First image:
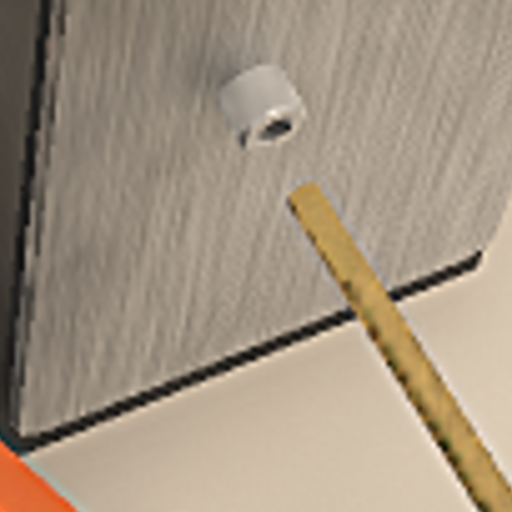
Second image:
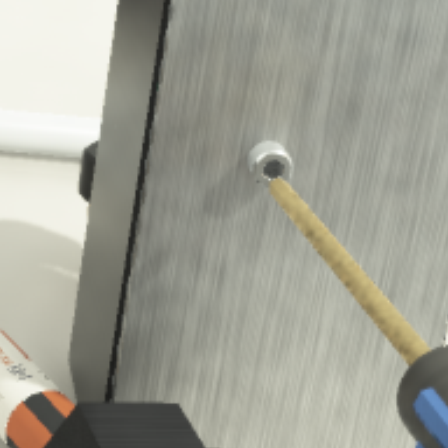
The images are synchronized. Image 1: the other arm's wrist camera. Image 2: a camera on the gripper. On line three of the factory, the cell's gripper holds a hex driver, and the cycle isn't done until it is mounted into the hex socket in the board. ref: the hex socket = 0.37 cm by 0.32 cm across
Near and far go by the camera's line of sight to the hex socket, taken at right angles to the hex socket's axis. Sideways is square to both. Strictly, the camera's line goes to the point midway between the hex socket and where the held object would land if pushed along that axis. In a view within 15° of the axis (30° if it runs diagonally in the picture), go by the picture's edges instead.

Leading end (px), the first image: [301, 193]
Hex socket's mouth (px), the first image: [274, 131]
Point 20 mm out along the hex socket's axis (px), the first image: [383, 317]
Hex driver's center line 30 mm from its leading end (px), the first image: [476, 470]
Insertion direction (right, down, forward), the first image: [-0.43, -0.74, 0.51]
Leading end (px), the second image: [277, 186]
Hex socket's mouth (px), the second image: [273, 170]
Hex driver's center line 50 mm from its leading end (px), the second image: [361, 287]
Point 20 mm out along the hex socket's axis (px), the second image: [300, 215]
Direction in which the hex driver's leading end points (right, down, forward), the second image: [-0.01, -0.30, 0.95]
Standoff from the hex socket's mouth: 6 mm
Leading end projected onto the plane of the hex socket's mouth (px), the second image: [269, 172]
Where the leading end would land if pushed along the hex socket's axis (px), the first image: [268, 136]
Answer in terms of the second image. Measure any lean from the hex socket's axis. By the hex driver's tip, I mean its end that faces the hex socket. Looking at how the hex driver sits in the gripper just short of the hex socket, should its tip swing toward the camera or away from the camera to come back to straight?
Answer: Its tip should swing 4.5° toward the camera.
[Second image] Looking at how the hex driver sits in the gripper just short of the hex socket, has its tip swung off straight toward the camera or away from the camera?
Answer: Its tip has swung 4.5° away from the camera.
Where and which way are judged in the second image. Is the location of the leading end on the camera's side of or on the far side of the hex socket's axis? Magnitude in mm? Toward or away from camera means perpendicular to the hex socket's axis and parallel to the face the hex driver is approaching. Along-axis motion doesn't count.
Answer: 0 mm
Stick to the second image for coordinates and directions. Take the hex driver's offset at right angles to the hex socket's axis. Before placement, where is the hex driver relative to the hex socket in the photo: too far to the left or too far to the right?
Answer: It's too far to the left.
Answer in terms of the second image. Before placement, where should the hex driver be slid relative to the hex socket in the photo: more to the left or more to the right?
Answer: It should be slid more to the right.
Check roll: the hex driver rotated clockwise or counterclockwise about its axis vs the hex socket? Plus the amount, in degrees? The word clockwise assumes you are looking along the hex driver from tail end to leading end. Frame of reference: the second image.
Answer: Unclear from this view: somewhere between 0.0° and 31.0° counterclockwise. A closer look or another angle would help.
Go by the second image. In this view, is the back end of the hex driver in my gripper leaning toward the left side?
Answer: No
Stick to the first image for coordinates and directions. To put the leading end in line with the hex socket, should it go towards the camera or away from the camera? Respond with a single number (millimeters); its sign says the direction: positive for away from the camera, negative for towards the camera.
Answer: 0
